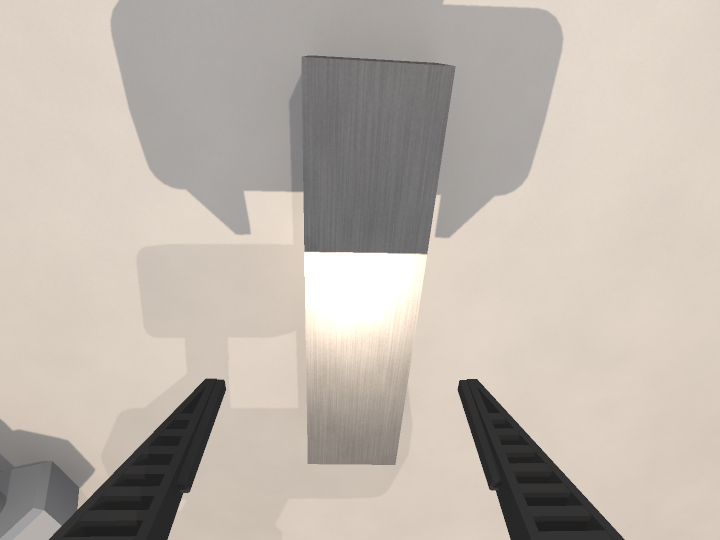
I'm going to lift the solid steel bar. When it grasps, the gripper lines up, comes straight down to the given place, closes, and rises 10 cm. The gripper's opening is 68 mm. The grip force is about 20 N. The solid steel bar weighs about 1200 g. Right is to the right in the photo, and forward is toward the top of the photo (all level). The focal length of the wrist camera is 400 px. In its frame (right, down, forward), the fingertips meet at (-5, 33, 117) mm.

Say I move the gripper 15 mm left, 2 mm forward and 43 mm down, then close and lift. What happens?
A finger hits the solid steel bar on the way in.

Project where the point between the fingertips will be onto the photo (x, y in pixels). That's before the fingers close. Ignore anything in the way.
(305, 299)

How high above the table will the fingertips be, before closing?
10 mm
